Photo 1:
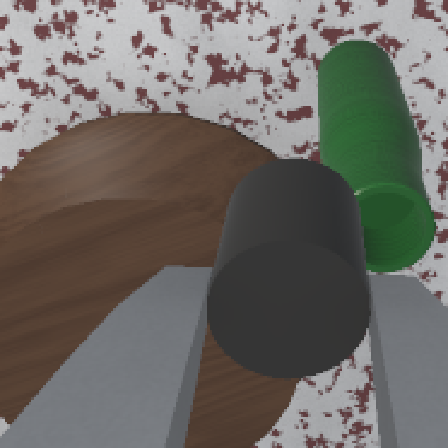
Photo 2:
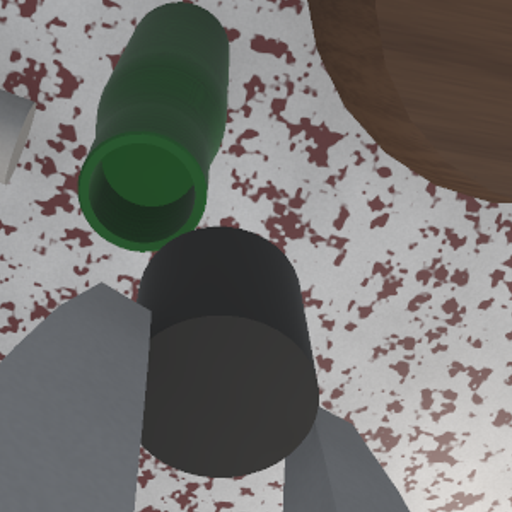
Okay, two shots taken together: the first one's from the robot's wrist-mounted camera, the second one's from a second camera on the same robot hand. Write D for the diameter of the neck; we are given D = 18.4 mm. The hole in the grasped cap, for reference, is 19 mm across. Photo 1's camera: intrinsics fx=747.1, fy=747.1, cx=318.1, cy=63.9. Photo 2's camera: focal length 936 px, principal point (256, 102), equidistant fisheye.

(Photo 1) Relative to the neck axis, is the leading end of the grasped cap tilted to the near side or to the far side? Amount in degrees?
Near side, 1°
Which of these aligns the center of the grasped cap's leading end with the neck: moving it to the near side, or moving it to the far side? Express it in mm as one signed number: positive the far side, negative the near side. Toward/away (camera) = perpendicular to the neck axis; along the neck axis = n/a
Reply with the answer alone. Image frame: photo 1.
7
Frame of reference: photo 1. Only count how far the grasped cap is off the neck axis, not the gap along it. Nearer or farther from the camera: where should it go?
farther
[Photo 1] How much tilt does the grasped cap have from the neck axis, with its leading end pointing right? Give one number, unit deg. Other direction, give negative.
1
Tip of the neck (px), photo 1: (385, 229)
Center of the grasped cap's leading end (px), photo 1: (293, 217)
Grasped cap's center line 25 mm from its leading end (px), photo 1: (288, 309)
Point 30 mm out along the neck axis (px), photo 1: (405, 336)
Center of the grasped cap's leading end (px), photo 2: (219, 300)
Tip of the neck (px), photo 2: (141, 194)
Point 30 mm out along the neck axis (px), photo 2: (115, 293)
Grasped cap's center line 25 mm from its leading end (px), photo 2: (220, 398)
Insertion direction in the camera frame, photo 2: [-0.02, -0.28, 0.96]
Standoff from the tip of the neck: 6 mm
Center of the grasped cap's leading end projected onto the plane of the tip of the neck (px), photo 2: (220, 280)
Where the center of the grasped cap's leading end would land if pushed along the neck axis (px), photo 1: (294, 201)
